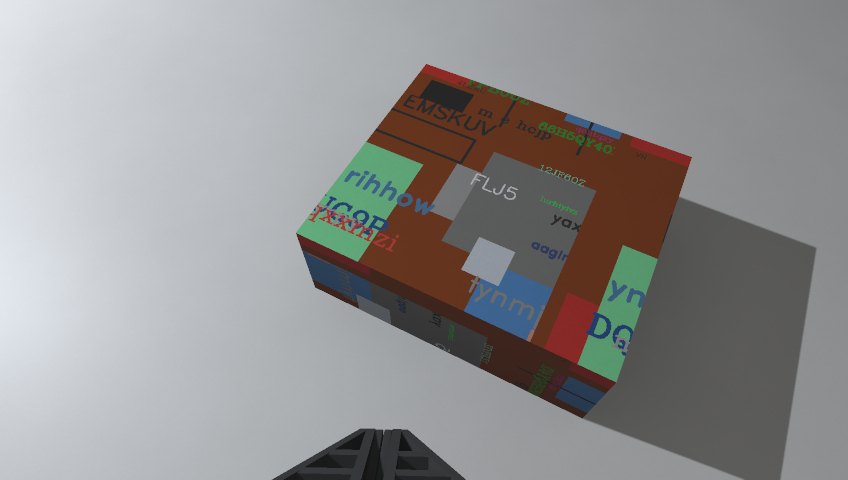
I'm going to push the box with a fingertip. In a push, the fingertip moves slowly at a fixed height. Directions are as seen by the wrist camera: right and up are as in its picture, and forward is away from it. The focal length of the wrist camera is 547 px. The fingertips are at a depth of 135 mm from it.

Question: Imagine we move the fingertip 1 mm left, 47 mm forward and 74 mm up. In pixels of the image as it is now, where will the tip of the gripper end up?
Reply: (390, 171)

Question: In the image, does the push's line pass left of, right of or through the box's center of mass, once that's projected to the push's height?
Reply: Left of it

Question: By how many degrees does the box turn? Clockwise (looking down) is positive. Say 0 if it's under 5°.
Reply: 35
